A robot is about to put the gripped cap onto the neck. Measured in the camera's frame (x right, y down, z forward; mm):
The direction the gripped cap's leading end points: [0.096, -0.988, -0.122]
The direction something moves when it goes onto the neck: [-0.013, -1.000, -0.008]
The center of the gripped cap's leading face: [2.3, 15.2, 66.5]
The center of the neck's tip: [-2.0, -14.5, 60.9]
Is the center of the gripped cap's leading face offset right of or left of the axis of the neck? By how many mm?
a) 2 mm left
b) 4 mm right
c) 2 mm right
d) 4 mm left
b
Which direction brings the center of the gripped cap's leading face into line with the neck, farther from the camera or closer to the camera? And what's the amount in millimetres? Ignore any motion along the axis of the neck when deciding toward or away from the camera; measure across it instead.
Closer, 5 mm
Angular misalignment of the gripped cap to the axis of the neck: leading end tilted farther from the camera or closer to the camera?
Closer
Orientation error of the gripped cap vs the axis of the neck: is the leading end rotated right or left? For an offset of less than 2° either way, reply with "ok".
Right
